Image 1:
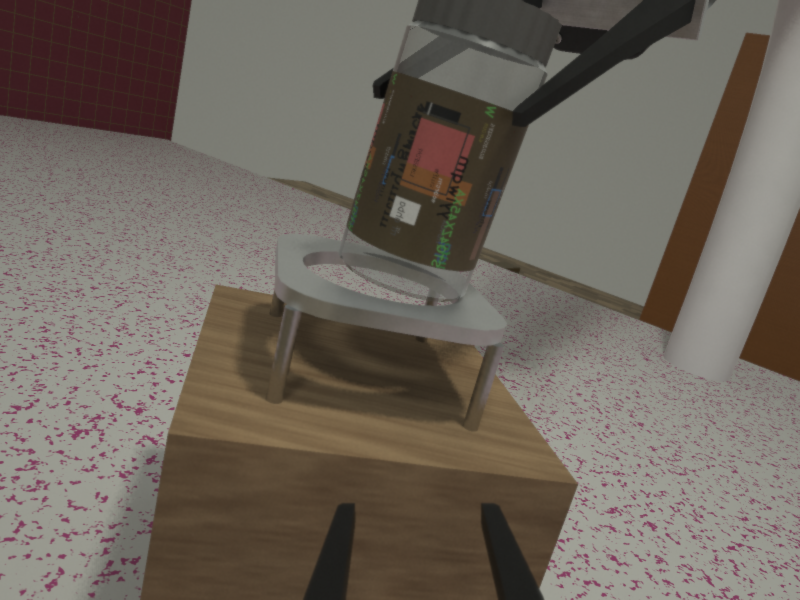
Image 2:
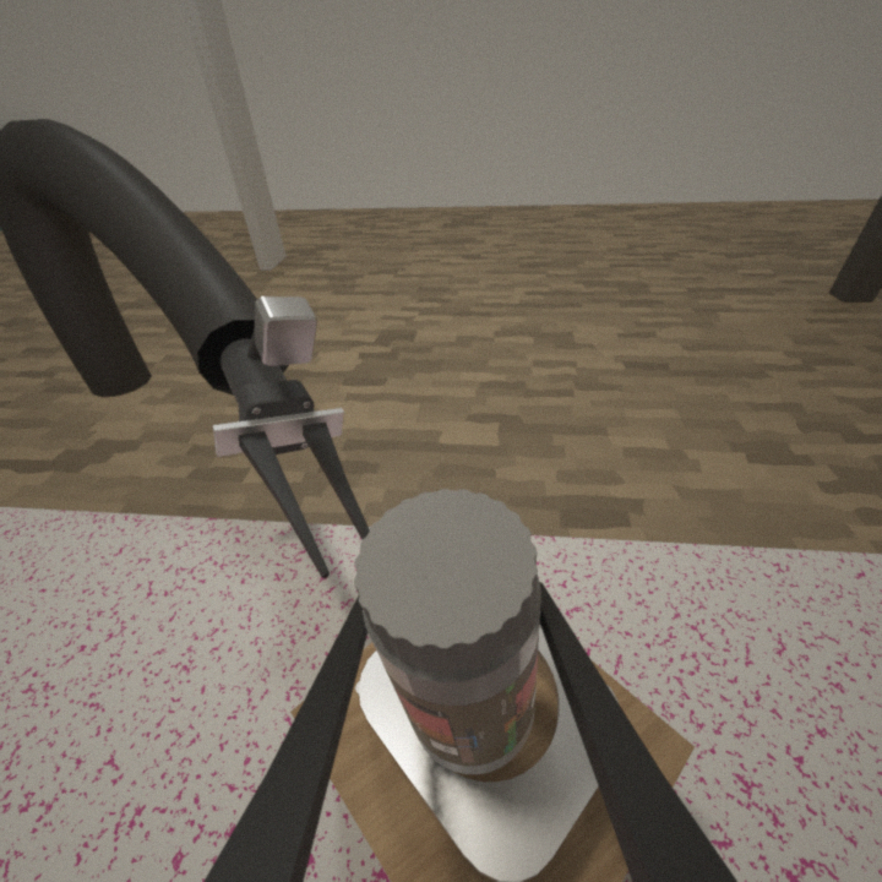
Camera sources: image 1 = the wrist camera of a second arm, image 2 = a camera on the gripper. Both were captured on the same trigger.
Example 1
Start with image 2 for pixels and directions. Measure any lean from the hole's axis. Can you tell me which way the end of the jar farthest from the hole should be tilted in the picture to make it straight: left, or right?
Right
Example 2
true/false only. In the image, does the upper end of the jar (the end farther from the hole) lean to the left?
true
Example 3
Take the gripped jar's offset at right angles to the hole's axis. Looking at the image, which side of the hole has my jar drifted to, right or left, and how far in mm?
Left, 4.8 mm
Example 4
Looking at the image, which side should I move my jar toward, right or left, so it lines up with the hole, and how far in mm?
Right, 4.8 mm
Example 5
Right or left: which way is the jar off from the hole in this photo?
It's off to the left.
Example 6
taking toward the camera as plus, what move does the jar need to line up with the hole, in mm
-4.0 mm
